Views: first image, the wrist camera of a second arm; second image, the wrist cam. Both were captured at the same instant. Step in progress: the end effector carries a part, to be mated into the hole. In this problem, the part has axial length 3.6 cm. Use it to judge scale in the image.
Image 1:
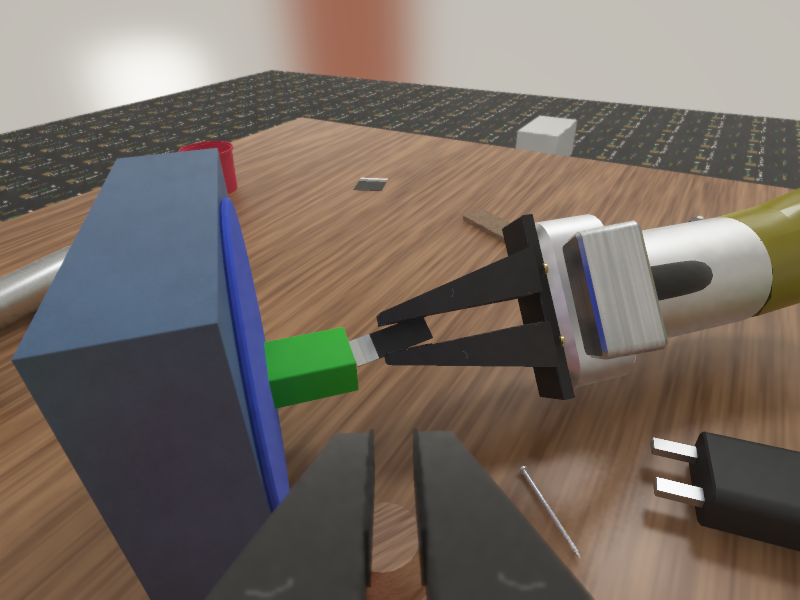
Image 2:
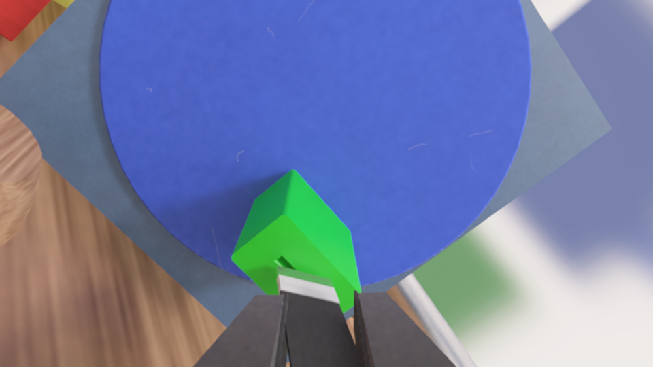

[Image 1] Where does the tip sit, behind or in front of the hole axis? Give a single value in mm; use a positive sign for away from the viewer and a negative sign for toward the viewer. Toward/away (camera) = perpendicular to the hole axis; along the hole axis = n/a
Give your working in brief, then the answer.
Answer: Image 1: tip at (352, 354), hole at (350, 357)
Image 2: tip at (303, 274), hole at (298, 278)
Let g be the gap along the axis, d the offset away from image 1's camera, and s the offset downward in image 1
s ≈ -1.3 mm
In image 1 it looks 1.2 mm out along the axis: 0.99 g - 0.11 d = 1.2
In image 2 it looks -0.8 mm out along the axis: 0.5 g + 0.86 d + 0.08 s = -0.8
Solving: g = 1.1 mm, d = -1.4 mm
Final answer: -1.4
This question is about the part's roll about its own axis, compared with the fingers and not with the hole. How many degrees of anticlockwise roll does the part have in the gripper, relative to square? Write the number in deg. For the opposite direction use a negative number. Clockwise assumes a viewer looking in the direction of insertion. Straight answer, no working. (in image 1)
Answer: -21
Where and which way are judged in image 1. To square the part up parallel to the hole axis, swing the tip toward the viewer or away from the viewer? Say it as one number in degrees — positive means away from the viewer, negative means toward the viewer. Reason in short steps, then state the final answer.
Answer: Tip at (352, 354)
30 mm back along its center line: (415, 330)
If it were straight, that would be at (417, 340)
The difference has a component of 0.6 px toward the viewer
At about 0.54 px/mm, that's 0.6 / 0.54 = 1.1 mm
Its rear end leans asin(1.1 / 30) = 2° that way, so its tip points away from the viewer
Final answer: -2
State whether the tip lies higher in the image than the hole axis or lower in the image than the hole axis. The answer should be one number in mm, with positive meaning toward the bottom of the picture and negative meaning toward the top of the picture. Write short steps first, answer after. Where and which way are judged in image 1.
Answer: Tip at (352, 354), hole at (350, 357)
Gap along the axis ≈ 1.0 mm
Pushed straight in, it lands at (350, 354)
Its miss has a component of 2.9 px toward the top of the picture
Scale that way ≈ 2.28 px/mm
Offset = 2.9 / 2.28 = 1.3 mm
Final answer: -1.3
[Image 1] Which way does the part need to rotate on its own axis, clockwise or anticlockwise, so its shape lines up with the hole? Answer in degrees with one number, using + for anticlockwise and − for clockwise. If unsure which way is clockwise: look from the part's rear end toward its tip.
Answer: -30
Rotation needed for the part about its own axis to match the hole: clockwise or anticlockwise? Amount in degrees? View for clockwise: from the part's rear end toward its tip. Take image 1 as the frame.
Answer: Clockwise, 30 deg
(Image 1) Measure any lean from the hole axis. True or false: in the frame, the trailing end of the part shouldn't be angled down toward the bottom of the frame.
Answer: False
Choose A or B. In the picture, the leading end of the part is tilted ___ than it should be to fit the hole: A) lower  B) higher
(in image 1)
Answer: A
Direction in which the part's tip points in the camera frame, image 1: [-0.92, 0.33, -0.20]
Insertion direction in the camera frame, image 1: [-0.96, 0.18, -0.23]
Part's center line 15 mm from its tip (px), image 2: (313, 312)
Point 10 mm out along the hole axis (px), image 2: (295, 304)
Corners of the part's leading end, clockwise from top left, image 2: (277, 265), (330, 278), (328, 283), (275, 270)
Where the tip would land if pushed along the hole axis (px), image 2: (303, 272)
